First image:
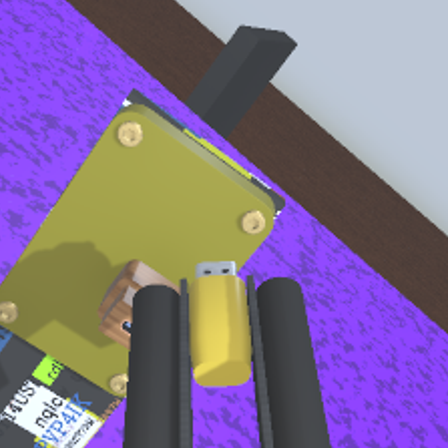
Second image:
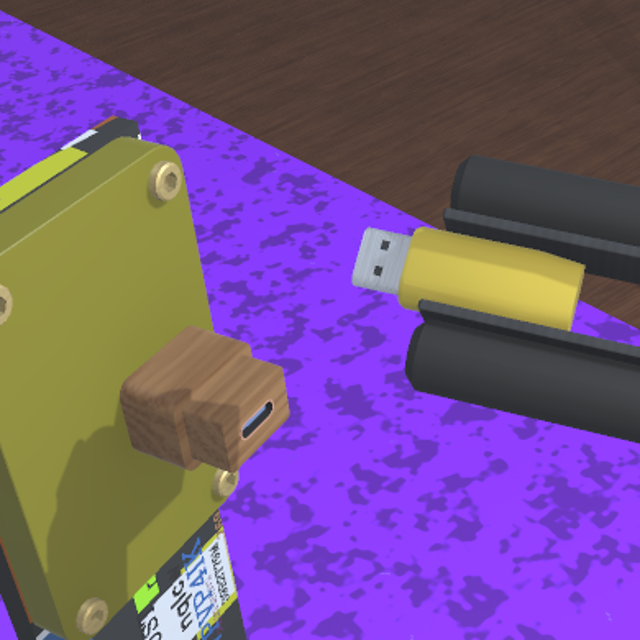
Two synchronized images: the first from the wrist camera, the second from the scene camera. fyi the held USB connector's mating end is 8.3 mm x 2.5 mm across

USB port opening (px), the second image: (257, 419)
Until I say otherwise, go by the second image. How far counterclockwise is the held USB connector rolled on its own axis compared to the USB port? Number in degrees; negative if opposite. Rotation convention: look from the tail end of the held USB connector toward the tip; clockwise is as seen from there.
38.0
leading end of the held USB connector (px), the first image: (215, 265)
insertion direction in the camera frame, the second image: [-0.85, -0.27, 0.45]
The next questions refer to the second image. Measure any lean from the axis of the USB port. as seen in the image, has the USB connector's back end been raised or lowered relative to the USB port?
it's been raised.
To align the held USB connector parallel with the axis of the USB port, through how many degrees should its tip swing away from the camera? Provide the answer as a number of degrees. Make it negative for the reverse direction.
15.0
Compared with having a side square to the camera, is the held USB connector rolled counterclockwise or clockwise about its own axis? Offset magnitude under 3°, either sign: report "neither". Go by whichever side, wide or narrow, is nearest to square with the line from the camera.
clockwise
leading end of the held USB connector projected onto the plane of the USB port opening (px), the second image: (221, 219)
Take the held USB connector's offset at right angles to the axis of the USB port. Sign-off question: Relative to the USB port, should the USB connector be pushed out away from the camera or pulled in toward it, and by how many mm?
Out away from the camera, 25 mm
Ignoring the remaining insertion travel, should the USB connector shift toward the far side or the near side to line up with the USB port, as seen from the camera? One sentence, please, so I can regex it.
It should shift toward the far side.
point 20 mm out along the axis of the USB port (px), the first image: (121, 377)
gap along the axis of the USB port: 23 mm
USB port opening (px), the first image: (136, 332)
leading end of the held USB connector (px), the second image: (359, 256)
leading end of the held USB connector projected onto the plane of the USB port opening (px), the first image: (224, 222)
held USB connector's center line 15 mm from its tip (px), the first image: (218, 316)
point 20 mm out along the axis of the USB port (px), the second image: (361, 456)
